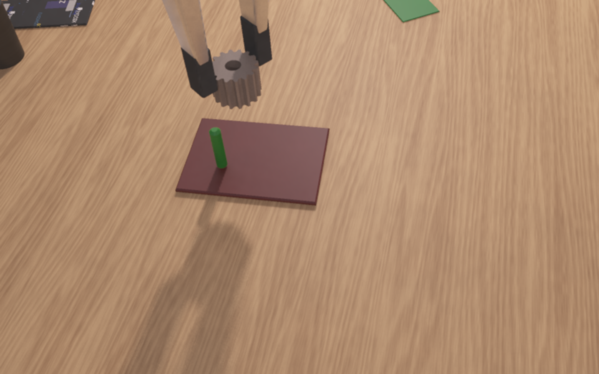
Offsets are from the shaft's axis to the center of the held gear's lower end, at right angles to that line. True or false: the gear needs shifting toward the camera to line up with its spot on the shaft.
True
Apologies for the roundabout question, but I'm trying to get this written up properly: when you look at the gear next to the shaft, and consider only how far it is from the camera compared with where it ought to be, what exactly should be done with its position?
Move it closer to the camera
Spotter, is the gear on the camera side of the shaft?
No
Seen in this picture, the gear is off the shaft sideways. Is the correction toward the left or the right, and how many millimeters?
Toward the left, 15.3 mm
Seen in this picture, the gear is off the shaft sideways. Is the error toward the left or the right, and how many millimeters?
Toward the right, 15.3 mm
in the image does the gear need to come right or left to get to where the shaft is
left
